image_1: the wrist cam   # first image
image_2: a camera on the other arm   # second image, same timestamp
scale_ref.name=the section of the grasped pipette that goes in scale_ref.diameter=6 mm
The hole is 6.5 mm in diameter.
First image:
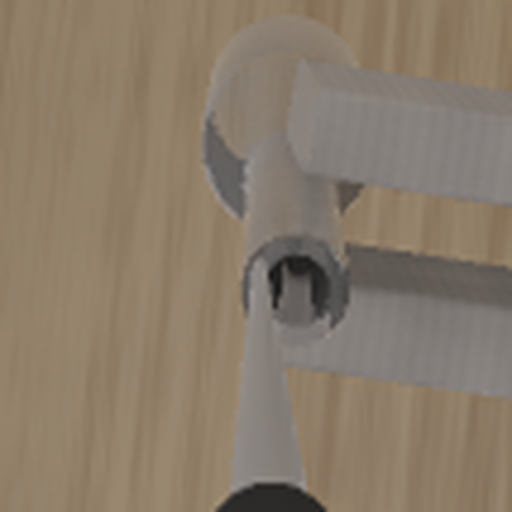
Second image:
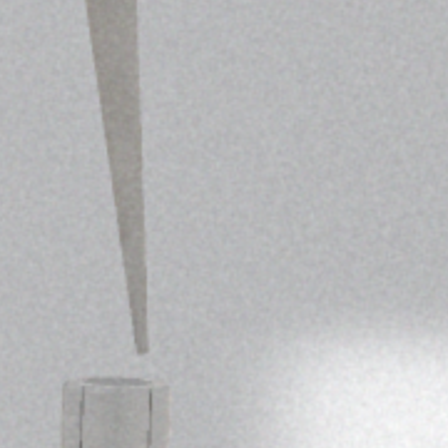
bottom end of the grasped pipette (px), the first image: [259, 264]
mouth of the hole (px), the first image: [295, 290]
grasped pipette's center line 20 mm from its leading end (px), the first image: [263, 367]
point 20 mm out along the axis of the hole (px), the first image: [299, 363]
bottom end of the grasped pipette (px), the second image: [142, 353]
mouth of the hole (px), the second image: [117, 381]
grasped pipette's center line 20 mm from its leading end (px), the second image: [123, 141]
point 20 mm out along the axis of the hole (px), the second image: [124, 163]
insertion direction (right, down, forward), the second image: [-0.03, 1.00, 0.08]
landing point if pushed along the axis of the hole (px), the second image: [142, 377]
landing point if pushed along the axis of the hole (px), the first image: [259, 257]
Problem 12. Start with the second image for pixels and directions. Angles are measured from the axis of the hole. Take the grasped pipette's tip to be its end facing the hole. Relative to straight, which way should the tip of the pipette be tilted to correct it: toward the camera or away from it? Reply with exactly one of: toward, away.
toward
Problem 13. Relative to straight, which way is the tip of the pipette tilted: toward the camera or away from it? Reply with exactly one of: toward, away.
away
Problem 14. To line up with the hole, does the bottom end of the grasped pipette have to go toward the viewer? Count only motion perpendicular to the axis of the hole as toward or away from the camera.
yes
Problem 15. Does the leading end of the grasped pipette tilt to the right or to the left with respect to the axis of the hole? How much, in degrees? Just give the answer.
7 degrees right
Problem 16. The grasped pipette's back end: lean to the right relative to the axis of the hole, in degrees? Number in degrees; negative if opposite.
-7
